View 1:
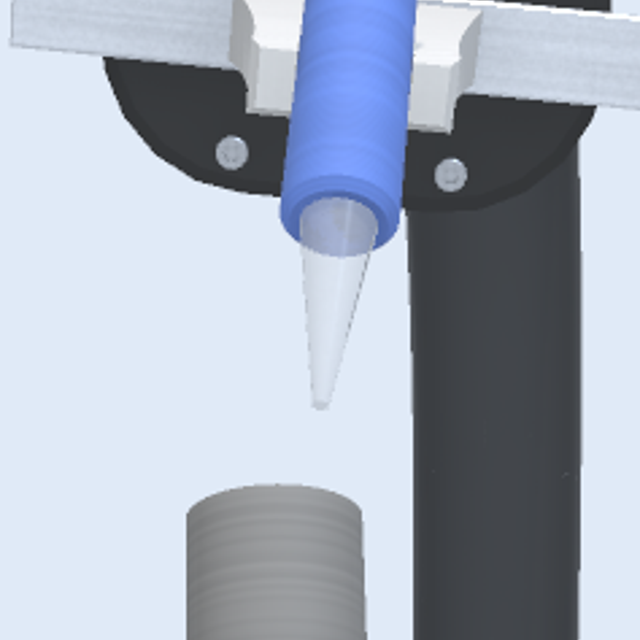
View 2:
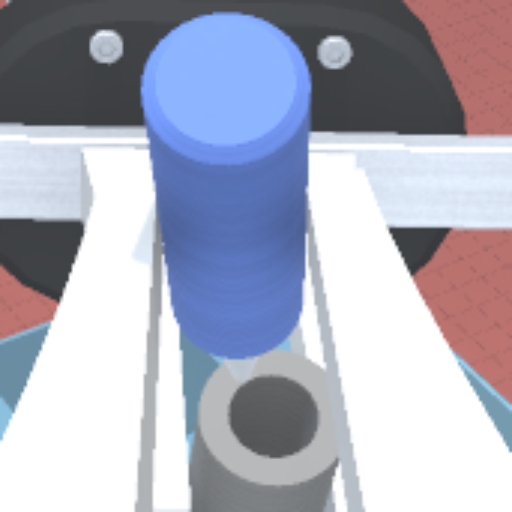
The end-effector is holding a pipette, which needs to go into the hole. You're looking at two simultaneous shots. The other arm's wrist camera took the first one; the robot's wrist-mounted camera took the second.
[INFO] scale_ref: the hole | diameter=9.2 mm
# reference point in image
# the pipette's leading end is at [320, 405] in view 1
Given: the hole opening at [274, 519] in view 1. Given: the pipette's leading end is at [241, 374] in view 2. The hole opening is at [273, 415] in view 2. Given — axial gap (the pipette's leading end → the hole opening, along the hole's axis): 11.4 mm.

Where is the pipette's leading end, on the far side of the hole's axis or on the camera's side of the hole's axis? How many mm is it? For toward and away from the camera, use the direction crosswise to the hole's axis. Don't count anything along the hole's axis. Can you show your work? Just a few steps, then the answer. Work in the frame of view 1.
View 1: tip at [320, 405], hole at [274, 519]
View 2: tip at [241, 374], hole at [273, 415]
Let g be the gap along the axis, d the offset away from view 1's camera, and s the offset to the right in view 1
s ≈ 4.3 mm
In view 1 it looks 10.1 mm out along the axis: 0.93 g - 0.38 d + 0.01 s = 10.1
In view 2 it looks 3.1 mm out along the axis: 0.45 g - 0.87 d - 0.19 s = 3.1
Solving: g = 11.4 mm, d = 1.4 mm
So: 1.4 mm to the far side
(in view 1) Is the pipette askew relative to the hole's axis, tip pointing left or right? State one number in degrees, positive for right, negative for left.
-6
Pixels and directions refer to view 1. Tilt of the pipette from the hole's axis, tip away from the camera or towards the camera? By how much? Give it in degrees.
9° towards
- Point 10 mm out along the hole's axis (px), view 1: [272, 414]
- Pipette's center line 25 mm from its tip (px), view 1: [341, 191]
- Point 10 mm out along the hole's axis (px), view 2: [284, 369]
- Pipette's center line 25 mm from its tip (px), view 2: [236, 282]
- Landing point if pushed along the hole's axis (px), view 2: [231, 427]
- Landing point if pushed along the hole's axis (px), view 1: [324, 524]
